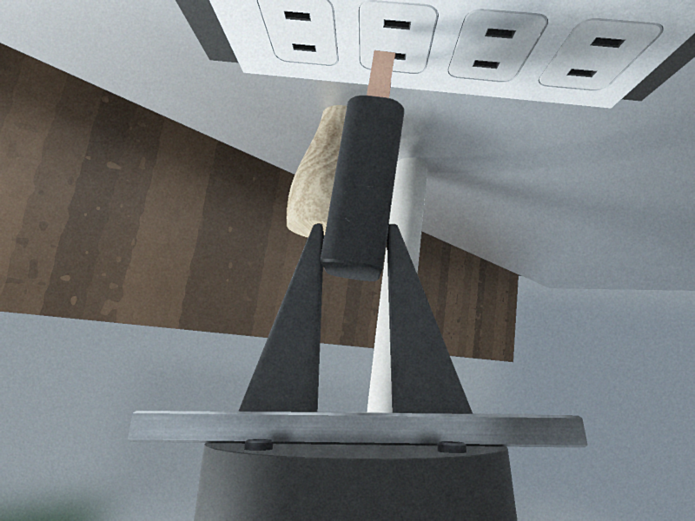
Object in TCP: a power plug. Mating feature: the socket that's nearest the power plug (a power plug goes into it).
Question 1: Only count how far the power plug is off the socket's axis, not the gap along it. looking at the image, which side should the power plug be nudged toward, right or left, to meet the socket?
right
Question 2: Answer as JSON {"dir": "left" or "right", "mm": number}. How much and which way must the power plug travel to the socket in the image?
{"dir": "right", "mm": 3}
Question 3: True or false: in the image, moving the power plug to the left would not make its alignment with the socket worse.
False
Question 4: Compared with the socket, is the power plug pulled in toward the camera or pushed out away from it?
Pushed out
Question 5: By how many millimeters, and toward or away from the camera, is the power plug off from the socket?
3 mm away from the camera.
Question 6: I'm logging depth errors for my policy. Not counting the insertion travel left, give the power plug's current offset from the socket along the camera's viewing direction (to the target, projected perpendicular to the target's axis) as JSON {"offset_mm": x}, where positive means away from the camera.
{"offset_mm": 3}
